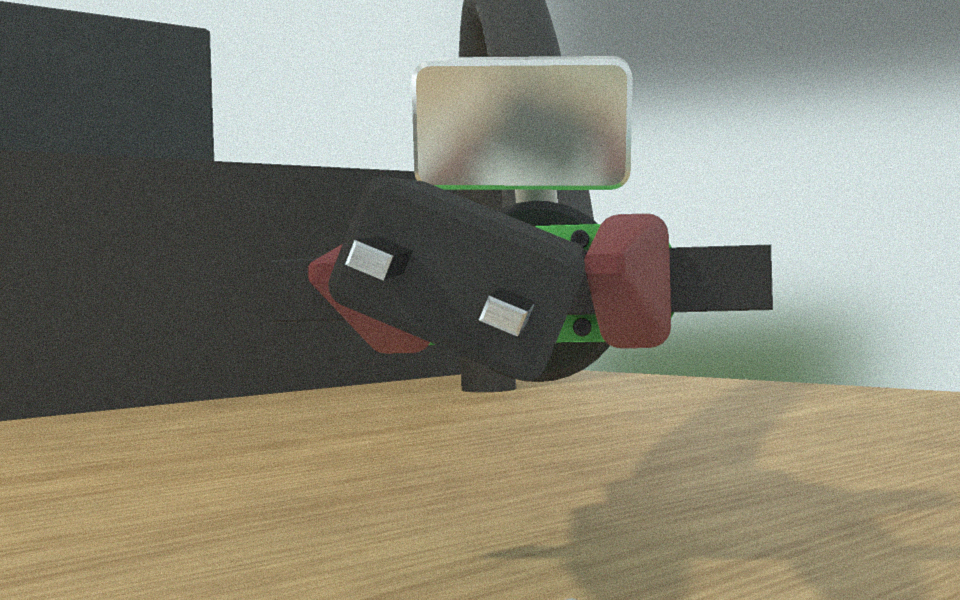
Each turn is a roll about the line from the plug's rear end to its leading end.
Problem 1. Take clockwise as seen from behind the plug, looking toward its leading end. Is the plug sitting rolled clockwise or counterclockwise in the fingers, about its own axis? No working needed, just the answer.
counterclockwise
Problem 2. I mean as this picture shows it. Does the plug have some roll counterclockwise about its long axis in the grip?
no
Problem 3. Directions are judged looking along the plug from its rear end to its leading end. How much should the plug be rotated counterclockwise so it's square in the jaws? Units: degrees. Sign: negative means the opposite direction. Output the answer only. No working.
-24
